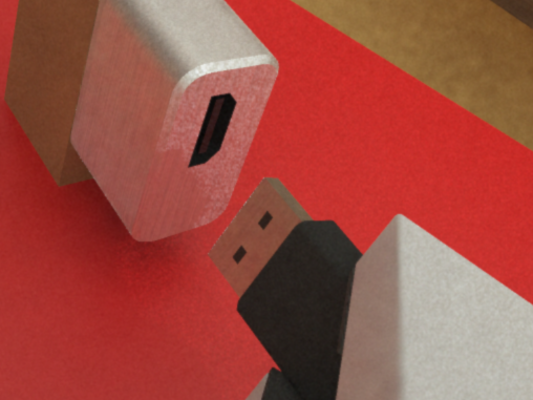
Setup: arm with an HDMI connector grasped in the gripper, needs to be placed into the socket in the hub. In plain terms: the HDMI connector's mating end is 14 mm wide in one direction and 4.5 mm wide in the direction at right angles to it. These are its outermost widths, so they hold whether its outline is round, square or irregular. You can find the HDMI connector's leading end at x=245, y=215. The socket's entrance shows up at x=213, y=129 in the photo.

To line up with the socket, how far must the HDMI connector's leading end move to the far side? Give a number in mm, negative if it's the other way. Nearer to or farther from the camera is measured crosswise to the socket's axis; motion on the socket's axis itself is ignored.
4.3
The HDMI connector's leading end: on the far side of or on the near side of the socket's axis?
near side
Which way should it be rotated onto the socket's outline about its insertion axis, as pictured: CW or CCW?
CCW
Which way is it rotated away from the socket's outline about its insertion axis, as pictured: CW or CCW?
CW
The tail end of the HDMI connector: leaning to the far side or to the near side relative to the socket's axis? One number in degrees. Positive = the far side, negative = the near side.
0
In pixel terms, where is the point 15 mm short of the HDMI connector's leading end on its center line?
x=310, y=295
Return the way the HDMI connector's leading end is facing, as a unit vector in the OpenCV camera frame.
[-0.64, -0.62, 0.44]
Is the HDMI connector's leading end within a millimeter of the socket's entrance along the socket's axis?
no
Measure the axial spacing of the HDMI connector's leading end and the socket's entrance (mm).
17.3
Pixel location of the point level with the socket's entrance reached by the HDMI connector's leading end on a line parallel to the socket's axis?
x=182, y=131
